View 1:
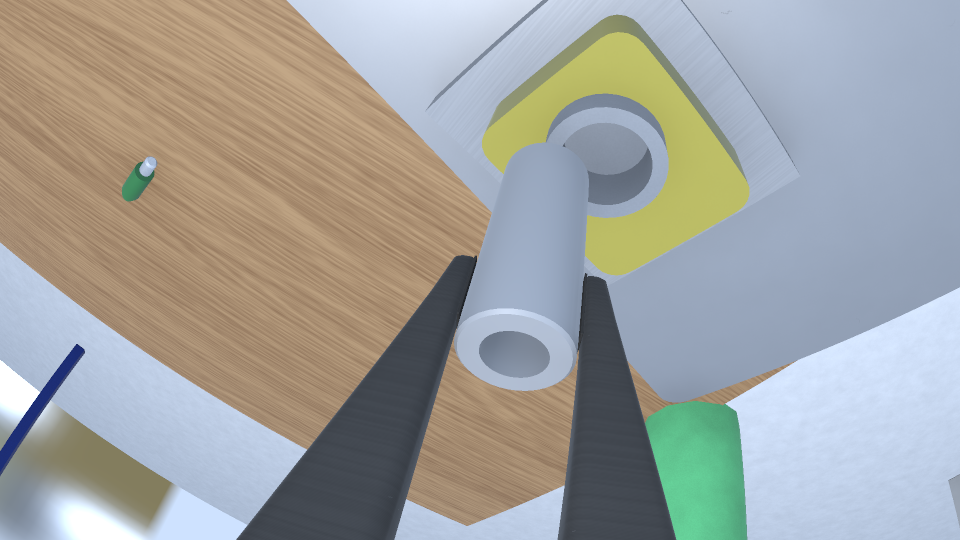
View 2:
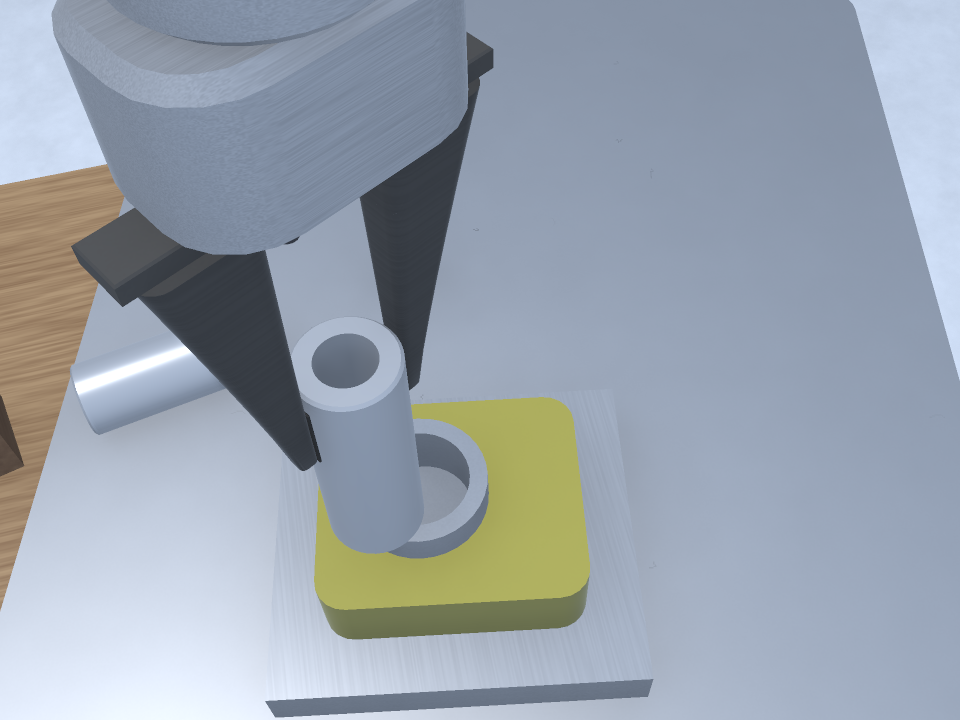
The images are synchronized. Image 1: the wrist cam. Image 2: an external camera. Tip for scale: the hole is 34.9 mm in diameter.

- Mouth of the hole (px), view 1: (605, 165)
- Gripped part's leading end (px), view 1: (546, 180)
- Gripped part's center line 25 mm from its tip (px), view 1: (539, 220)
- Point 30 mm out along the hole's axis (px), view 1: (603, 211)
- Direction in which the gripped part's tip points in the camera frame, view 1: [0.19, -0.65, 0.74]
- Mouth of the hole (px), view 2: (418, 477)
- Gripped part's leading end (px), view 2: (376, 510)
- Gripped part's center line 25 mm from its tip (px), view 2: (368, 470)
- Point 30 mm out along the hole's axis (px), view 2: (410, 431)
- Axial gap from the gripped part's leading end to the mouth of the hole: 10.5 mm
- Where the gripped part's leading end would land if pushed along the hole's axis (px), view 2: (380, 524)
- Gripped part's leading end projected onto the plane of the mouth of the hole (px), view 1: (549, 166)

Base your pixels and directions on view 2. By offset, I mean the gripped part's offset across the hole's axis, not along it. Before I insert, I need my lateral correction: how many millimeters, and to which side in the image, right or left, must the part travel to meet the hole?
15.3 mm, right

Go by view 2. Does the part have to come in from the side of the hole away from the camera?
No

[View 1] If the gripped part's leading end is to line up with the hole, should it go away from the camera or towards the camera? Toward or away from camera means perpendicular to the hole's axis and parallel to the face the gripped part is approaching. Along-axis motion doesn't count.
Towards

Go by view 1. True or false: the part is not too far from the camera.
False
